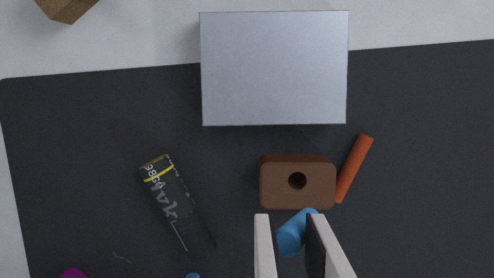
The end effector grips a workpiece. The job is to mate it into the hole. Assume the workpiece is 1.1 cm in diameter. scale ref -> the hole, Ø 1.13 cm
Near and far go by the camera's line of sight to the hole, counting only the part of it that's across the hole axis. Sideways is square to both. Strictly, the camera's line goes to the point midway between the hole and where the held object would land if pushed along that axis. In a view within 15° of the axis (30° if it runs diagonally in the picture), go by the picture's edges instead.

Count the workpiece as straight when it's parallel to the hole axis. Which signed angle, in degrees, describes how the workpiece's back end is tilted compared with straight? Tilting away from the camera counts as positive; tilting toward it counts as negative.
-18°
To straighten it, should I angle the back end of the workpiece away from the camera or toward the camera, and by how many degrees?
Away from the camera, 18 degrees
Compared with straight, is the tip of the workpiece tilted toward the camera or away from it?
The tip is tilted 18° away from the camera.
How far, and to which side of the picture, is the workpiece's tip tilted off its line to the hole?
12° to the right
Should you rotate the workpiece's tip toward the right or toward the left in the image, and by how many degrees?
Toward the left, 12°
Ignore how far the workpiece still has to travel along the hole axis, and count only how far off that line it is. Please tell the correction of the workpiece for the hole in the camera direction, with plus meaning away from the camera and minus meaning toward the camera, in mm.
-5.1 mm
